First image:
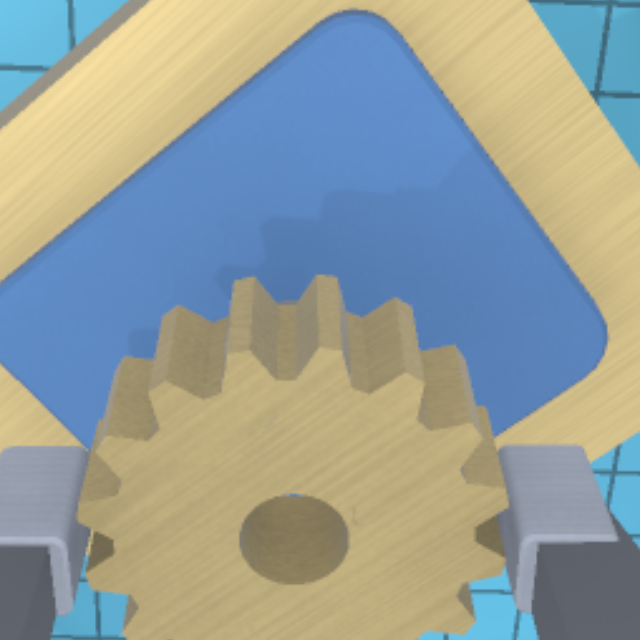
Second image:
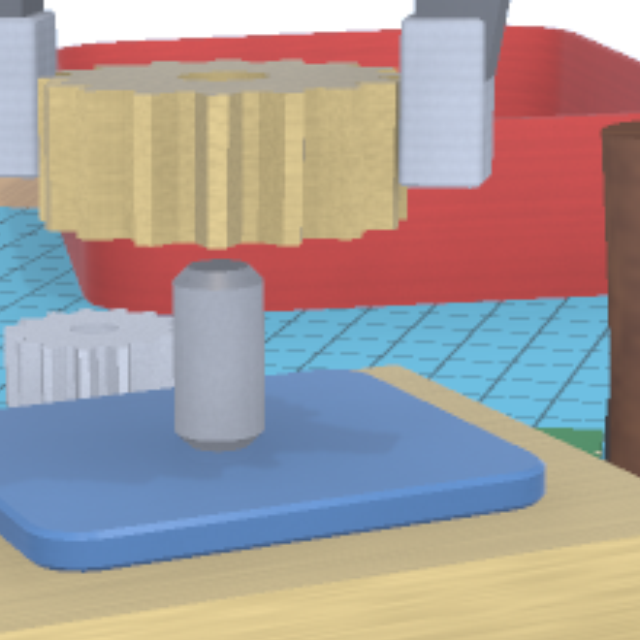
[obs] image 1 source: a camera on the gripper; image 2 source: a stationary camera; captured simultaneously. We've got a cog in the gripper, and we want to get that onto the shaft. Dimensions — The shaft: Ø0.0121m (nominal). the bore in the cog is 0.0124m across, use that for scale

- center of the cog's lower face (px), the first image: (294,454)
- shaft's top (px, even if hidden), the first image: (293,413)
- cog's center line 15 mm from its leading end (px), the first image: (294,523)
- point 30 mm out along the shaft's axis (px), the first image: (293,542)
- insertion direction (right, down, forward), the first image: [-0.02, -0.51, 0.86]
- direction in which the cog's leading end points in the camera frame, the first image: [-0.02, -0.55, 0.84]
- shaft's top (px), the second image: (217,265)
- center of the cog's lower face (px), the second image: (222,219)
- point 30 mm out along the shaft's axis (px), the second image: (215,32)
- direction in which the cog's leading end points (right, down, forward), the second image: [0.02, 0.94, 0.33]
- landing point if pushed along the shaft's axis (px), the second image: (222,261)
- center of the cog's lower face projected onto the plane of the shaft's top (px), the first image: (294,433)
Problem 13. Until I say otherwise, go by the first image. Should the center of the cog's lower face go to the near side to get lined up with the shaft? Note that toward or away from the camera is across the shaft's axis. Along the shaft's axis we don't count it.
yes
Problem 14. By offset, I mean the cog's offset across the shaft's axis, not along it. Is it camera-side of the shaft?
No.
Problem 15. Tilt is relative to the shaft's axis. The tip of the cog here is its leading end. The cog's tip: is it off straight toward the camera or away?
Toward, by 2°.
